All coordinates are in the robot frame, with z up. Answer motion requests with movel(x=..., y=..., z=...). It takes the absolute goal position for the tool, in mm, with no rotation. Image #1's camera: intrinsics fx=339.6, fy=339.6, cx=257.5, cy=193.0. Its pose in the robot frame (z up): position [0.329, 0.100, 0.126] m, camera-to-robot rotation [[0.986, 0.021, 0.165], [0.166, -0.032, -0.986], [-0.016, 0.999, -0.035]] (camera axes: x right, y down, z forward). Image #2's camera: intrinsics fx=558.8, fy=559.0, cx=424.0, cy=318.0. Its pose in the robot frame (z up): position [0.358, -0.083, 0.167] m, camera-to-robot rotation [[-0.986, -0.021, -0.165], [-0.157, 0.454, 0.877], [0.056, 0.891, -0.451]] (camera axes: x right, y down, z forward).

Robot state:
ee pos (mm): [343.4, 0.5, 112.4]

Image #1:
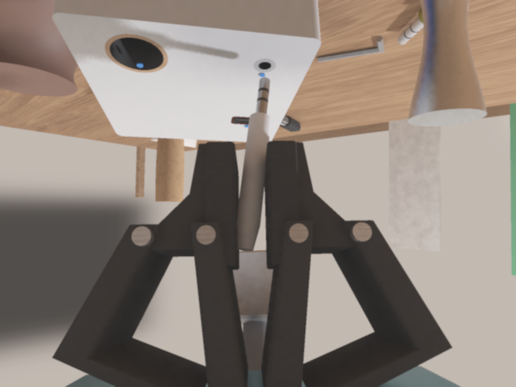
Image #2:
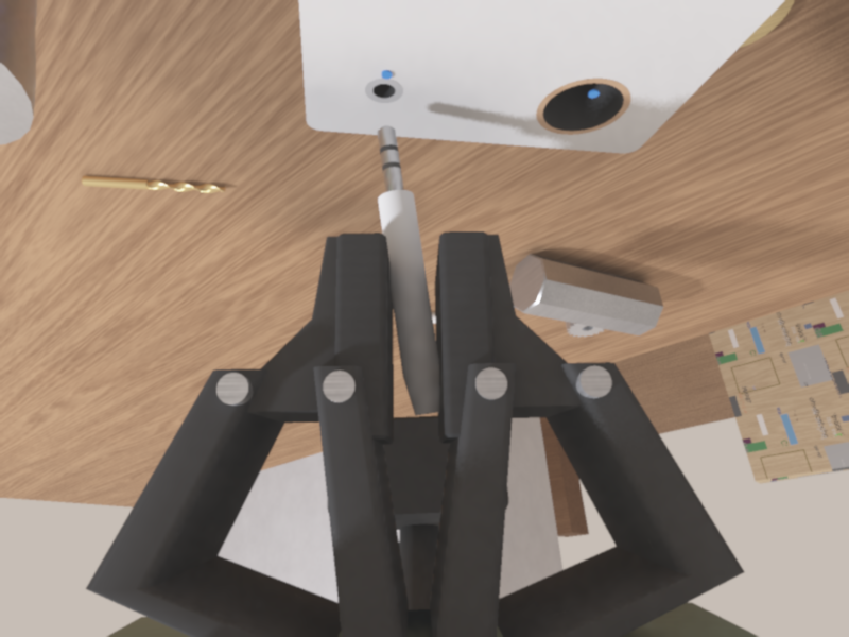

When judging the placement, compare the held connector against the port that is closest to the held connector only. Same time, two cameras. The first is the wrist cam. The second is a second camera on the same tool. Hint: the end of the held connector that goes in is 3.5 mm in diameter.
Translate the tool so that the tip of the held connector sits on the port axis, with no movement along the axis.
movel(x=343.9, y=-1.7, z=112.9)
